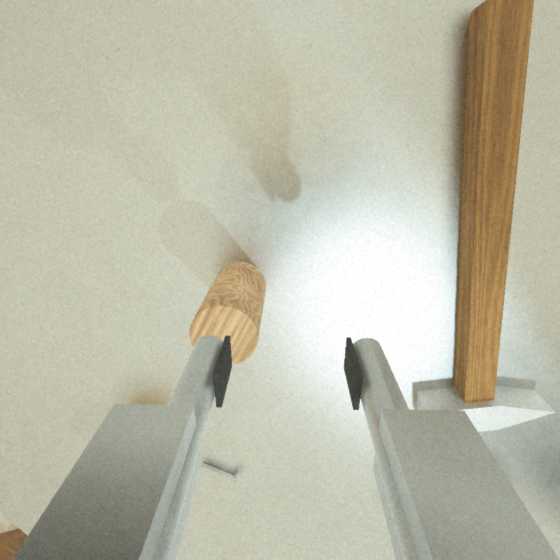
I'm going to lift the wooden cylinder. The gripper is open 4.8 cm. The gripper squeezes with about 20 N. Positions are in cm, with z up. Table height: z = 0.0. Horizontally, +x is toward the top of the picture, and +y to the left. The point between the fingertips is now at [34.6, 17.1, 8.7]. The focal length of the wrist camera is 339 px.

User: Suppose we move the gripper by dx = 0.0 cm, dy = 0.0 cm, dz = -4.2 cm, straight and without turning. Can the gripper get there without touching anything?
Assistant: No.

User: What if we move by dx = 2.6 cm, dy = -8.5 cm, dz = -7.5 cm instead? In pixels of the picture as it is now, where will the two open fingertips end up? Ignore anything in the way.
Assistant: [391, 242] and [473, 243]

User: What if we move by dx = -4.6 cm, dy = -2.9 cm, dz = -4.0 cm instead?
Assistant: [295, 377] and [377, 378]
